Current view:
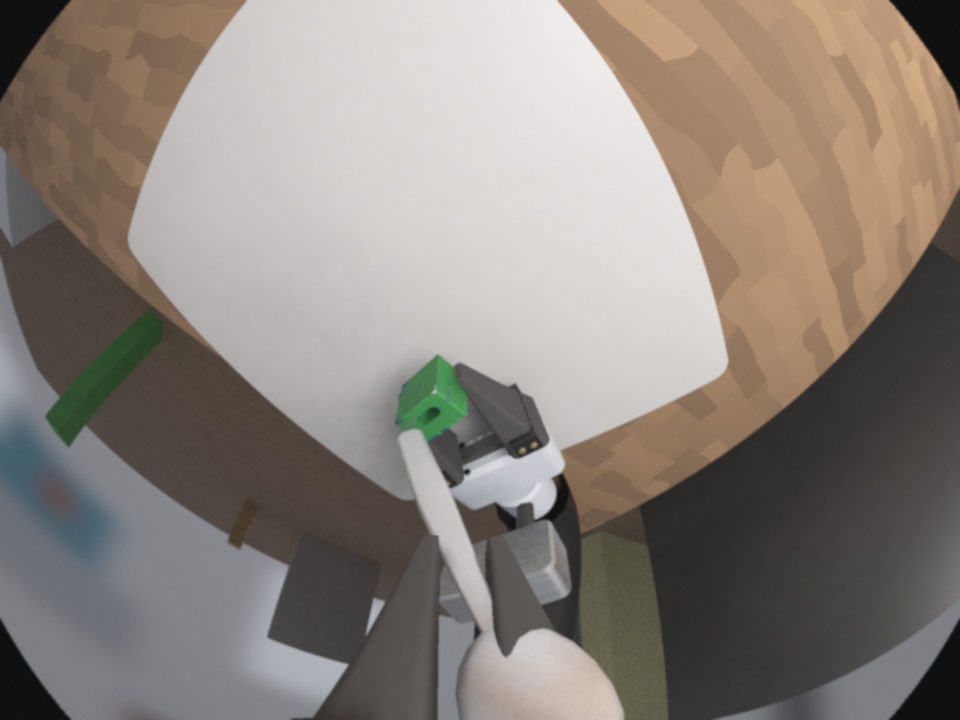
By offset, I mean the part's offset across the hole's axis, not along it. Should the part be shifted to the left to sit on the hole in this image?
No
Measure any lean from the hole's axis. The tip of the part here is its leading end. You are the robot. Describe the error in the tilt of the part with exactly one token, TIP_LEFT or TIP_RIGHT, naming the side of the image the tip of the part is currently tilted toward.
TIP_LEFT
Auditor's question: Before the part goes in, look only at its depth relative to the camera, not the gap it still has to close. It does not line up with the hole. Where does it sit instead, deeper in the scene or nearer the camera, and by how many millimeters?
Nearer the camera, 5 mm
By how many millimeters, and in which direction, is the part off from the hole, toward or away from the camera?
5 mm toward the camera
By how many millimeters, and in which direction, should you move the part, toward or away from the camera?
5 mm away from the camera
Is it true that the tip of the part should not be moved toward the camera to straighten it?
No
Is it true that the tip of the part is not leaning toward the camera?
Yes
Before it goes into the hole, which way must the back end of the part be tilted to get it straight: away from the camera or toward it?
The back end must be tilted 18.5° away from the camera.
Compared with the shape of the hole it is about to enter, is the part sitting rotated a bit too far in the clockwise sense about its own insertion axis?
Yes
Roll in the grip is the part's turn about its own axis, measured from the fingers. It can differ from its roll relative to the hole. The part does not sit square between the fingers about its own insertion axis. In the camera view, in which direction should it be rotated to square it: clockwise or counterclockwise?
Clockwise
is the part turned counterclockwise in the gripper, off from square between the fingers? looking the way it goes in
yes
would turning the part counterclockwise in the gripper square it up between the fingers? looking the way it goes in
no
